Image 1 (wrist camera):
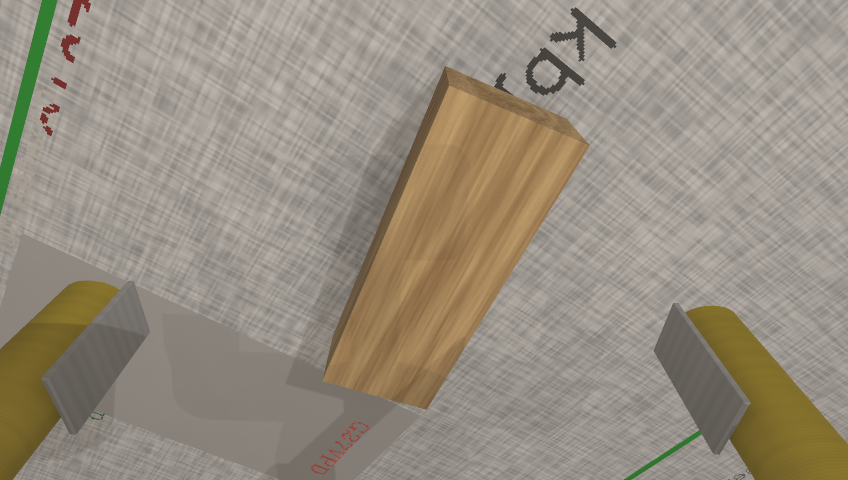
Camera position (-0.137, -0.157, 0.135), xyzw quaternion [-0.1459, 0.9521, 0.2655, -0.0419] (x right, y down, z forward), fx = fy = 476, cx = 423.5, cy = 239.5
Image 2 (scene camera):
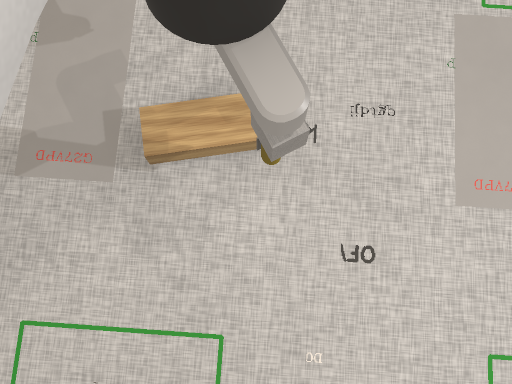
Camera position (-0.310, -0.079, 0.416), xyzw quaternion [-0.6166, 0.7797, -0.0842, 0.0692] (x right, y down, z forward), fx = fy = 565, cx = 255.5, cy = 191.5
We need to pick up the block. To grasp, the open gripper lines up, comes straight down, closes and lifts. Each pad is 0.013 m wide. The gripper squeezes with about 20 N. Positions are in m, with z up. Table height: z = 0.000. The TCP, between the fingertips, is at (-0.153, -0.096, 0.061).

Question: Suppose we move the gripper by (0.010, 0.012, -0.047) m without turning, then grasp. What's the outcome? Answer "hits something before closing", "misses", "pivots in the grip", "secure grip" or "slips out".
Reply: secure grip

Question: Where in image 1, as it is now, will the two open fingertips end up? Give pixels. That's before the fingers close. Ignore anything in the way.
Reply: (187, 226) and (541, 241)

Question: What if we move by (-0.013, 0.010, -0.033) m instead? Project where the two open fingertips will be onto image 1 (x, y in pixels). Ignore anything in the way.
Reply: (252, 268) and (631, 284)

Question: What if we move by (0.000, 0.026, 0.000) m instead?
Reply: (142, 392) and (602, 408)

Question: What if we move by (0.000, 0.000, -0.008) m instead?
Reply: (162, 282) and (646, 301)

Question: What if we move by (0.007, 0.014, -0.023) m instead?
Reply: (160, 285) and (571, 302)
